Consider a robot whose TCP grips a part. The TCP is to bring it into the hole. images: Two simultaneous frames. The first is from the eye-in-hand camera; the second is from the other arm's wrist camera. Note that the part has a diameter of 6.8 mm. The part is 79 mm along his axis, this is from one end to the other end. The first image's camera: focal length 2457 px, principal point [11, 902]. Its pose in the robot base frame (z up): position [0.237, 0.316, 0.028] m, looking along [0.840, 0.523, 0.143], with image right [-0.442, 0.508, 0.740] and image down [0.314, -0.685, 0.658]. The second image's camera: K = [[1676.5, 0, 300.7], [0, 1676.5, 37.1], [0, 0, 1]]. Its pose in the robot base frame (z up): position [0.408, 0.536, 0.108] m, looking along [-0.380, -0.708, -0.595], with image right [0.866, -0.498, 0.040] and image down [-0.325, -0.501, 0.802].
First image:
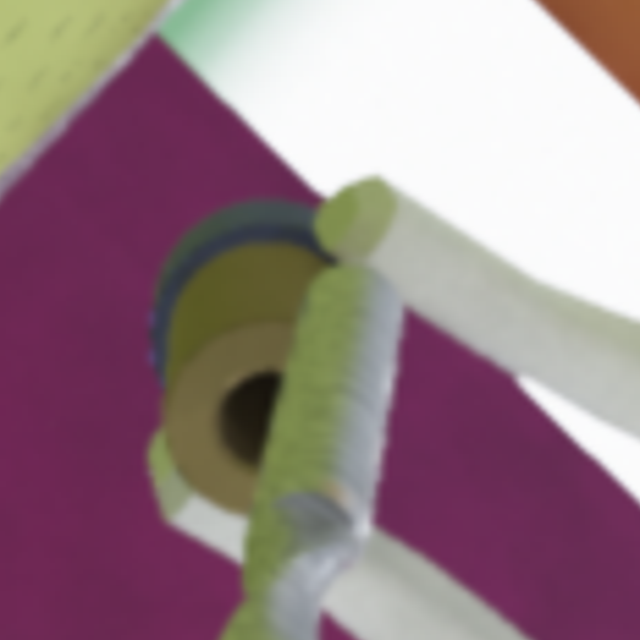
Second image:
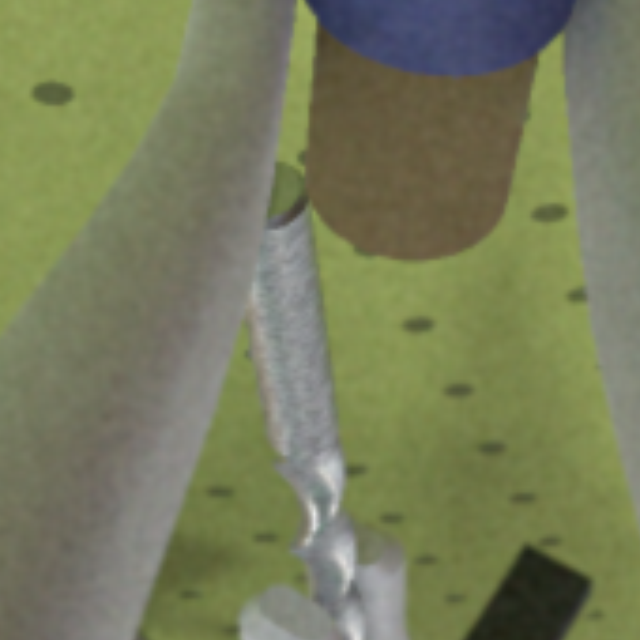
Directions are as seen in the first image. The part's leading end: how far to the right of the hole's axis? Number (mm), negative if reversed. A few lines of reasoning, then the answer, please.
Leading end at [352, 309], hole at [269, 422]
Gap along the axis ≈ 3.3 mm
Pushed straight in, it lands at [350, 295]
Its miss has a component of 92.0 px to the right
Scale that way ≈ 14.5 px/mm
Offset = 92.0 / 14.5 = 6.3 mm
Final answer: +6.3
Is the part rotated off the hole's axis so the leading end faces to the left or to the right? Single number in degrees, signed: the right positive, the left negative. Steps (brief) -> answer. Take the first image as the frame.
Leading end at [352, 309]
30 mm back along its center line: [314, 494]
If it were straight, that would be at [374, 455]
The difference has a component of 62.6 px to the left
At about 17.66 px/mm, that's 62.6 / 17.66 = 3.5 mm
Its tail end leans asin(3.5 / 30) = 7° that way, so its leading end points to the right
Final answer: +7
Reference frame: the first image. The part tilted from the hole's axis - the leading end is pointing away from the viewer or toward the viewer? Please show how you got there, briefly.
If it were straight, the part would be seen about 16° from end-on
It's seen about 21° from end-on
Its tail end leans 21 - 16 = 5° away from the viewer, so its leading end points toward the viewer
Final answer: toward
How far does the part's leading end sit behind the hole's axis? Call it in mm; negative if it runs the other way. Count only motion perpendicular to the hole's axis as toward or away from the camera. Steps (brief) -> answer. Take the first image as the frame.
The first image: leading end at [352, 309], hole at [269, 422]
The second image: leading end at [264, 189], hole at [406, 182]
Let g be the gap along the axis, d the offset away from the first image's camera, and s the offset to the right in the first image
s ≈ 6.3 mm
In the first image it looks -7.2 mm out along the axis: 0.31 g + 0.95 d - 0.05 s = -7.2
In the second image it looks 2.1 mm out along the axis: 0.65 g + 0.46 d + 0.61 s = 2.1
Solving: g = 3.2 mm, d = -8.3 mm
Final answer: -8.3
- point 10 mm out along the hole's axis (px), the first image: [270, 469]
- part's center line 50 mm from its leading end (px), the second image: [315, 504]
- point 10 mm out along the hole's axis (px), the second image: [394, 264]
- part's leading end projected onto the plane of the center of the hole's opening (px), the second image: [265, 160]
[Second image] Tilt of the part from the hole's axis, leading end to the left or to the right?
left
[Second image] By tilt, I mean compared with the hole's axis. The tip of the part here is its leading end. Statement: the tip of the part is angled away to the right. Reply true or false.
false
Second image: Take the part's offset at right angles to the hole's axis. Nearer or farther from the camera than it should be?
farther
